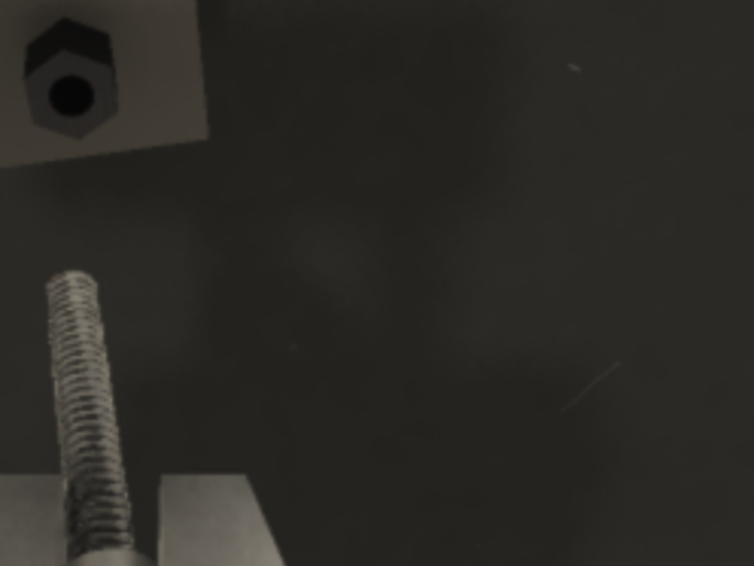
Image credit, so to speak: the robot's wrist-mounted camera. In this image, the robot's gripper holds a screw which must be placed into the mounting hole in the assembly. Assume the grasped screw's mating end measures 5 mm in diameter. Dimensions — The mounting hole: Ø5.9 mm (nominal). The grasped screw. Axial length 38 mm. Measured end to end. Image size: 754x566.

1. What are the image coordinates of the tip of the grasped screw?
(70, 288)

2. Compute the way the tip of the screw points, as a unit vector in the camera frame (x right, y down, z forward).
[-0.12, -0.60, 0.79]

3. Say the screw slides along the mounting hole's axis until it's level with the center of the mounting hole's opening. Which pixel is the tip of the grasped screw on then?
(71, 121)

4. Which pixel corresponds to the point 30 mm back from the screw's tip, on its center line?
(101, 546)

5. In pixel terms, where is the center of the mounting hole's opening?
(71, 96)

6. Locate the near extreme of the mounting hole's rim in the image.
(71, 75)

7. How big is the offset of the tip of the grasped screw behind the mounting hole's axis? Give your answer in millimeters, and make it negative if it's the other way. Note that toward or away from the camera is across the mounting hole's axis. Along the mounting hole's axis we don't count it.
4

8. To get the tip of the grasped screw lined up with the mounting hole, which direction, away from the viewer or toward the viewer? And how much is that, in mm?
toward, 4 mm

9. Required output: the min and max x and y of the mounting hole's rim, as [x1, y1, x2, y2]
[48, 75, 94, 117]

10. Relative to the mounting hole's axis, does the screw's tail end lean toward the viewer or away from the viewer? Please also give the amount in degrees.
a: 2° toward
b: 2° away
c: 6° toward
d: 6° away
b

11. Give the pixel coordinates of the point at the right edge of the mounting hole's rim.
(94, 96)

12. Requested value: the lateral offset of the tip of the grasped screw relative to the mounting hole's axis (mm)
4 mm
